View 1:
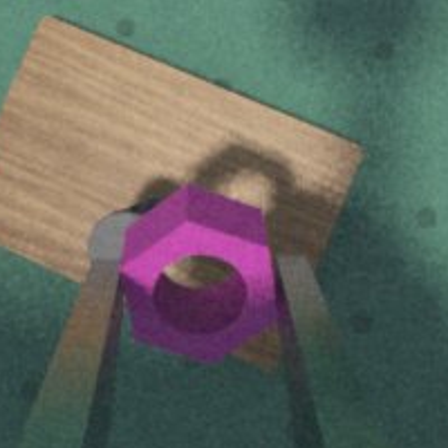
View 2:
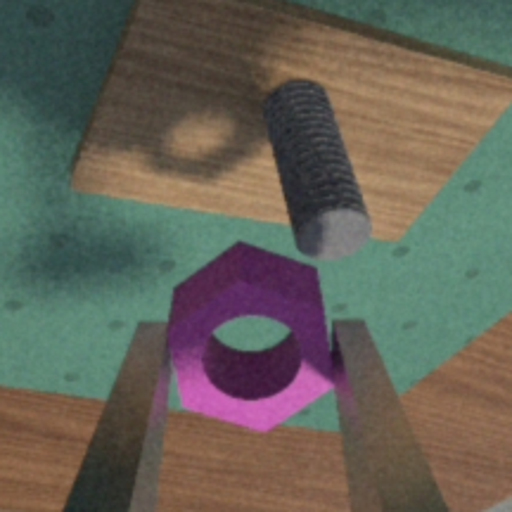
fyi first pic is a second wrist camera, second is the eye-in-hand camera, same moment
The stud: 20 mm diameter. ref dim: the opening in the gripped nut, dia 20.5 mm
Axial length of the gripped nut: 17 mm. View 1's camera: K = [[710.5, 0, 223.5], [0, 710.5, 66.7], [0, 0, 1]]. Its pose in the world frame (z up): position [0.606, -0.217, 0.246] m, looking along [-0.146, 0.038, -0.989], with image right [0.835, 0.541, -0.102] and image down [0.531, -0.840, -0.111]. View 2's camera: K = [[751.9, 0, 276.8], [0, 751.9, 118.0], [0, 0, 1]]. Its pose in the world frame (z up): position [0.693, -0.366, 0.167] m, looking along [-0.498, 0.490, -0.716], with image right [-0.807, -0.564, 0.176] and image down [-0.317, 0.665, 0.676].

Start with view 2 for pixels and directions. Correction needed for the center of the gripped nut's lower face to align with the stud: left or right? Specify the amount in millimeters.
Right, 23 mm
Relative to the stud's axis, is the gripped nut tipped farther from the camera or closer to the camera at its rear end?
Closer
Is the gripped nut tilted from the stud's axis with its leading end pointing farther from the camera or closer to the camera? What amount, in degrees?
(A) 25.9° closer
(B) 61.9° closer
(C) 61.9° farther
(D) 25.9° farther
D
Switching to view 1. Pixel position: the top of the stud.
(121, 248)
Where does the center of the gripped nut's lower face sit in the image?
(199, 251)
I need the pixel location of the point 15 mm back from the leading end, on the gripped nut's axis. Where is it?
(200, 289)
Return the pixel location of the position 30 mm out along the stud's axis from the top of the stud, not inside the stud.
(89, 267)
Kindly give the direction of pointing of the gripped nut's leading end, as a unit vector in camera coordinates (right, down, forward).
[-0.04, -0.31, 0.95]
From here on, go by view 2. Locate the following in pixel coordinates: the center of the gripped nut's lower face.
(251, 312)
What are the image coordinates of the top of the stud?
(334, 237)
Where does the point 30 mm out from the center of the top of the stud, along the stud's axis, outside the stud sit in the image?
(366, 347)
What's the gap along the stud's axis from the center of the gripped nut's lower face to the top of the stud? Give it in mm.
16 mm
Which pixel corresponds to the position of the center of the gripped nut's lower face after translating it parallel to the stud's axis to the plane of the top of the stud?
(241, 253)
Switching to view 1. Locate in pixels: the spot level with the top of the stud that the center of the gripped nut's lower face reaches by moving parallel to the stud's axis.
(208, 242)
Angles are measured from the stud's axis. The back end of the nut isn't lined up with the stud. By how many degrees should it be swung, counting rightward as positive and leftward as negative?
-7.7°
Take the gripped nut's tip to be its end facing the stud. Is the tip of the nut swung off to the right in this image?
No.
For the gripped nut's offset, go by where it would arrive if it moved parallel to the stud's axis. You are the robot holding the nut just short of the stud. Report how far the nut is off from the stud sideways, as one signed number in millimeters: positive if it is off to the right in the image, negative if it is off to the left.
+23 mm
